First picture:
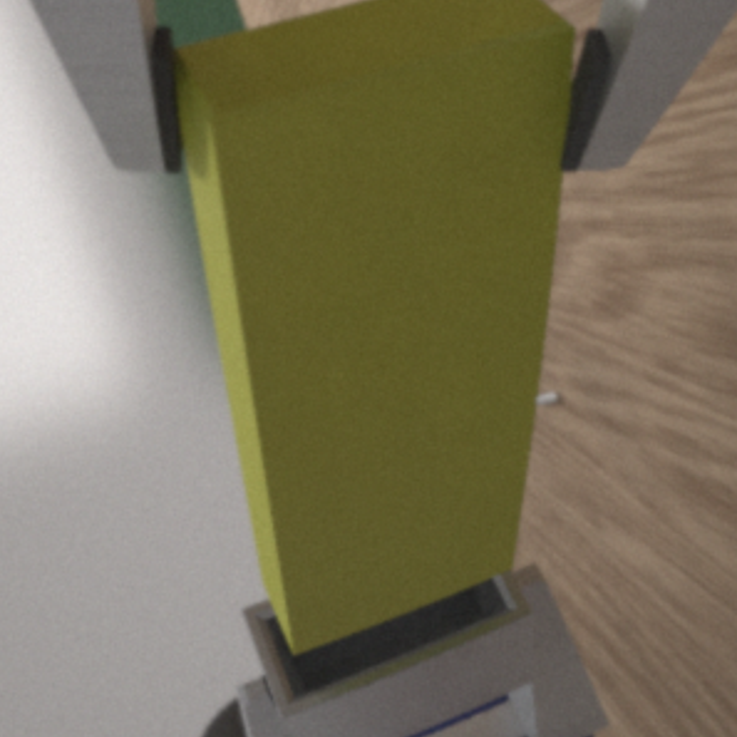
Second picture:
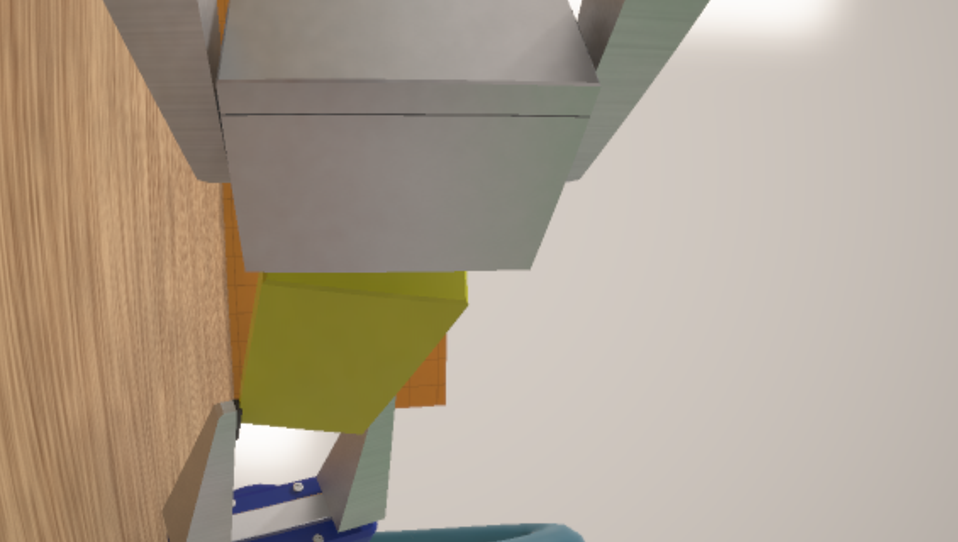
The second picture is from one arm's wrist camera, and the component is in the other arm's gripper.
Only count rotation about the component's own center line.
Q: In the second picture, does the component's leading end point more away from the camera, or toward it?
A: toward
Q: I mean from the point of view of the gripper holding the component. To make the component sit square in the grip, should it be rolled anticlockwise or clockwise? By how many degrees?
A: 20 degrees clockwise
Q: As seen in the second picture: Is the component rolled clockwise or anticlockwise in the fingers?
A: clockwise
